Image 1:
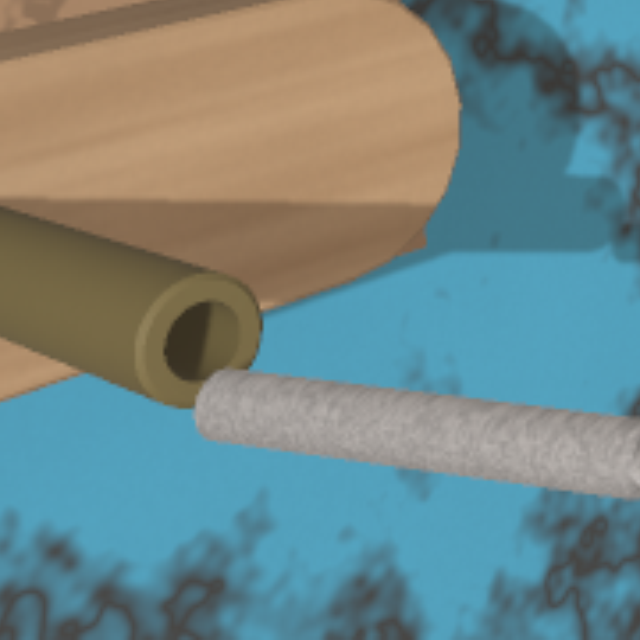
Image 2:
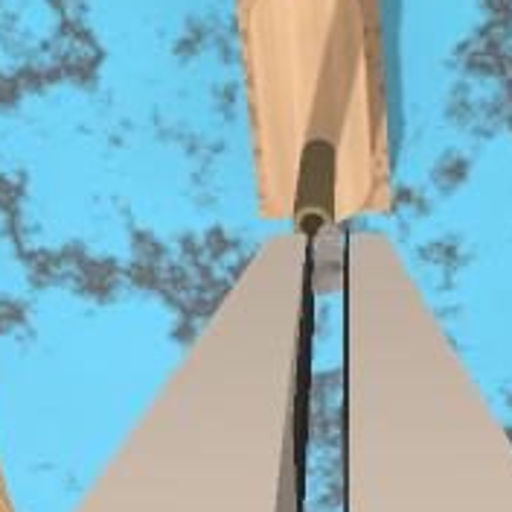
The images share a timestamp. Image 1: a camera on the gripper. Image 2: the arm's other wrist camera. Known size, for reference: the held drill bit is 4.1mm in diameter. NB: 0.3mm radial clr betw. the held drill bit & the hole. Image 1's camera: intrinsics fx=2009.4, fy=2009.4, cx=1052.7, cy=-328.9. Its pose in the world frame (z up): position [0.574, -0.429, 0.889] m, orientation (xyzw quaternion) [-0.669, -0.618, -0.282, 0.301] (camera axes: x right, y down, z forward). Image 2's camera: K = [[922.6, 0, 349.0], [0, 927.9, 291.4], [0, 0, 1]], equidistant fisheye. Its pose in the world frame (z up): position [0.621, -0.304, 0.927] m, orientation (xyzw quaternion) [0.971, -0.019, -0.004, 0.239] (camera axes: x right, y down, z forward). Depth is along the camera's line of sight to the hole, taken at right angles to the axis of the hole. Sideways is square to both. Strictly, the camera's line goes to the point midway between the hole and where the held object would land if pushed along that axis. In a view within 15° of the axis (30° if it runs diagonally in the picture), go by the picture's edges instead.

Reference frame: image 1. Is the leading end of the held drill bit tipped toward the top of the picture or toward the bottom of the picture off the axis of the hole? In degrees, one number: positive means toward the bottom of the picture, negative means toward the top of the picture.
9.4

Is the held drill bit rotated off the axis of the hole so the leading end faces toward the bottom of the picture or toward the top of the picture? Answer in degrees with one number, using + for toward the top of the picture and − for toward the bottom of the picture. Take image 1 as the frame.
-9.4

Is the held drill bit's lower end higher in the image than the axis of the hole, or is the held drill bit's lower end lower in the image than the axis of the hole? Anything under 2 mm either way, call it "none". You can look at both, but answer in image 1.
lower

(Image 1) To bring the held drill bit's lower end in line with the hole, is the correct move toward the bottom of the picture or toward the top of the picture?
up

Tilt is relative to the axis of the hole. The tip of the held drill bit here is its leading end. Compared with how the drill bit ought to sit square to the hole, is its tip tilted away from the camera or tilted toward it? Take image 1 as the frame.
Toward it

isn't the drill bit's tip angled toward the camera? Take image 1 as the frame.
yes
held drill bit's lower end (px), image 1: [215, 403]
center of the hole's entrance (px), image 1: [203, 341]
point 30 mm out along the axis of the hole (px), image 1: [480, 439]
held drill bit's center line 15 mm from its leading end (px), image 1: [418, 430]
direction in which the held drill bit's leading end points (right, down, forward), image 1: [-0.93, 0.04, 0.38]
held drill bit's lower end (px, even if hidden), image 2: [328, 233]
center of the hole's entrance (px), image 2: [312, 224]
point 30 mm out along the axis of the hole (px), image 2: [306, 300]
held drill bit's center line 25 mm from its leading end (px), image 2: [328, 247]
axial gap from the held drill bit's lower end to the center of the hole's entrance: 2.7 mm
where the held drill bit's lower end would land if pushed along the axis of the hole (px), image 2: [329, 228]
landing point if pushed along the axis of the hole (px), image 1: [194, 395]
